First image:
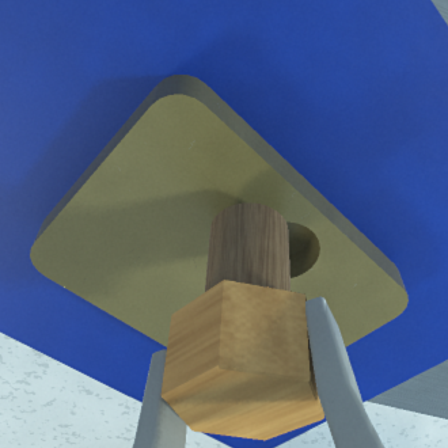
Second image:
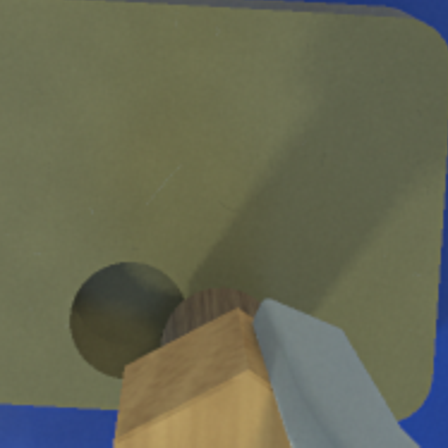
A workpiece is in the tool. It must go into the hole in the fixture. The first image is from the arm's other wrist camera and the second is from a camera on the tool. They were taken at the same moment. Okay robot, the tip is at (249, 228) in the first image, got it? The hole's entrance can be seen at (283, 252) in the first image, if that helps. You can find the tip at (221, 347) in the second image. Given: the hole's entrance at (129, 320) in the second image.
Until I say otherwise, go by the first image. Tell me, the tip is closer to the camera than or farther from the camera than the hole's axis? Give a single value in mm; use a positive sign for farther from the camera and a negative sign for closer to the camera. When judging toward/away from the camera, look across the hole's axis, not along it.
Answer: -15
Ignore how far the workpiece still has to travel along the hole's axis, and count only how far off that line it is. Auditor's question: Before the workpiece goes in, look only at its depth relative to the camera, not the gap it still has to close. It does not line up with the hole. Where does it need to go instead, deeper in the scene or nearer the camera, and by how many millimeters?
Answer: Deeper in the scene, 15 mm
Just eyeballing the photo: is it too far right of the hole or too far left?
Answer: It's too far left.
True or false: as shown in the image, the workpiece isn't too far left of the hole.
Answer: False
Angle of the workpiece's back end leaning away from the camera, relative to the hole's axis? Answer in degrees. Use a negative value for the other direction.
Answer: 8
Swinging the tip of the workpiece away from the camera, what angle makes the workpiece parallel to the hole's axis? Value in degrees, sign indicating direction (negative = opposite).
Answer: 8
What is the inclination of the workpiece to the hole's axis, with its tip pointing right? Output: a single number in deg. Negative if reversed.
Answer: 3
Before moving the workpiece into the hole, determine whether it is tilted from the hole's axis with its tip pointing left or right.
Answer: Right
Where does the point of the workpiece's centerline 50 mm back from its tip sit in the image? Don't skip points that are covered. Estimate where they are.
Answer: (245, 366)
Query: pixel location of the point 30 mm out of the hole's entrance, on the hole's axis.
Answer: (291, 314)
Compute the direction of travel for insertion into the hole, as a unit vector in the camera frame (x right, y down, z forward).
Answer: [0.00, -0.71, 0.71]
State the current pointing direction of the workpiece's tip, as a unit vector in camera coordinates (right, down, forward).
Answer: [0.04, -0.81, 0.59]
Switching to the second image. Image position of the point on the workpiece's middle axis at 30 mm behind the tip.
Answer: (230, 419)
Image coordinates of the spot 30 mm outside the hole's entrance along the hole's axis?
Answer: (131, 410)
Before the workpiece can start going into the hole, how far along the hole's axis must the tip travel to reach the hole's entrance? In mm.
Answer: 6 mm
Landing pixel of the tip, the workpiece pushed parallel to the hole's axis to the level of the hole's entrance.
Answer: (218, 332)
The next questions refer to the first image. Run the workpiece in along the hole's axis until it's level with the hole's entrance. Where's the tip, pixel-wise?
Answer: (248, 217)
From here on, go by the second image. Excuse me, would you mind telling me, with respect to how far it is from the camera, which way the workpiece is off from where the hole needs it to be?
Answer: Too far from the camera
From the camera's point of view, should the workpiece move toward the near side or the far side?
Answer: Toward the near side.
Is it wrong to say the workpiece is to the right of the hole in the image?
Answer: No
